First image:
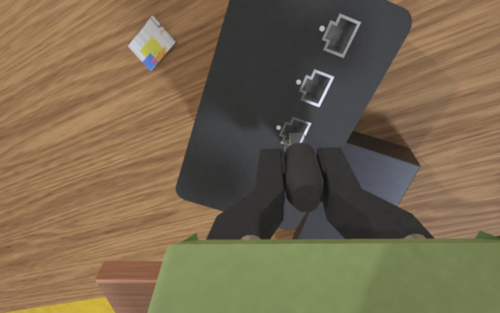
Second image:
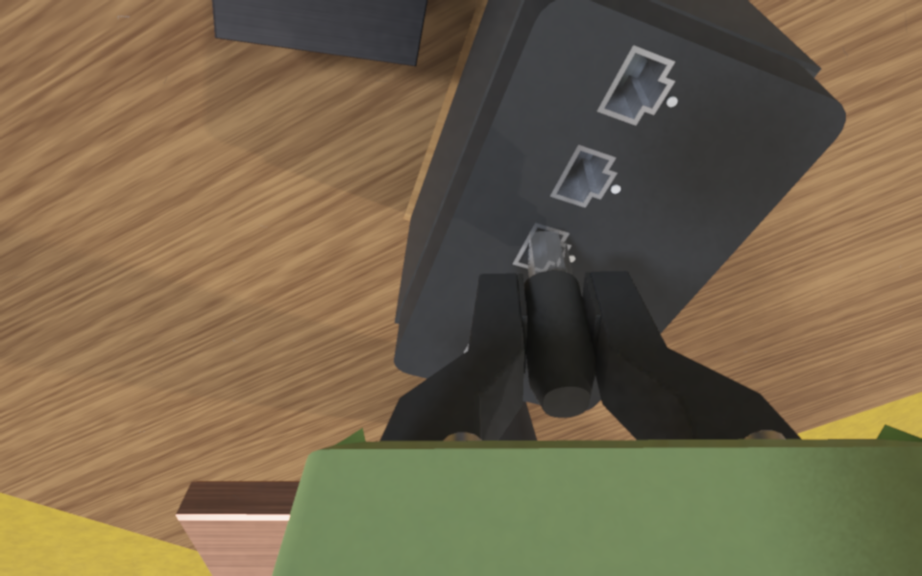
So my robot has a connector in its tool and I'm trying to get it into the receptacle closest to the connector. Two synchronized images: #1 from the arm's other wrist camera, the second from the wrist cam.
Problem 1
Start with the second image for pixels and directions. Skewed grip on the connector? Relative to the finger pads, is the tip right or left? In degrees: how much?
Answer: Left, 1°

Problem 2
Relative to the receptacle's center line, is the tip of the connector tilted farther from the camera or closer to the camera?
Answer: Closer

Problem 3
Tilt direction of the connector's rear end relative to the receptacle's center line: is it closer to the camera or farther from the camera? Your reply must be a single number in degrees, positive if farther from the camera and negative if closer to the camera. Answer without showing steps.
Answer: 3

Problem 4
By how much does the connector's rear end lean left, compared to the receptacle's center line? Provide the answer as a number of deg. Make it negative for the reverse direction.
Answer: -1

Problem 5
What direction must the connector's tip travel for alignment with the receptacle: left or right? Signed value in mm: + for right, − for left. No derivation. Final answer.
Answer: -0.5

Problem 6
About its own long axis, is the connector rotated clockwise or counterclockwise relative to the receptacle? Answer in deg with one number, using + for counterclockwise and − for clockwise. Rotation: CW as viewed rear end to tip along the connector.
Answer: 22

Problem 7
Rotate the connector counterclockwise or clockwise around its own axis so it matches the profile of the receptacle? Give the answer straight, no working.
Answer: Clockwise

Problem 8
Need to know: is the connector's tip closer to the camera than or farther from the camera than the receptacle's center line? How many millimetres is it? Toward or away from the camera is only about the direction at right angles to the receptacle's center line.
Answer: Closer, 3.5 mm
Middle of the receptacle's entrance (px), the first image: (295, 133)
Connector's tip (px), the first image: (296, 144)
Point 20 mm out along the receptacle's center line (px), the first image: (300, 153)
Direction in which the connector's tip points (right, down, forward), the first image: [0.06, -0.45, 0.89]
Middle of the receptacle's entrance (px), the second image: (540, 249)
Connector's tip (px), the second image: (542, 249)
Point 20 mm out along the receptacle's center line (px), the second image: (546, 305)
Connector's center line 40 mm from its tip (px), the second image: (564, 388)
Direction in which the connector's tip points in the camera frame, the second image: [0.00, -0.72, 0.70]
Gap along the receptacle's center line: 4.4 mm
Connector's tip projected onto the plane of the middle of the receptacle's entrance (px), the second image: (541, 237)
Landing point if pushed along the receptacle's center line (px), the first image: (295, 140)
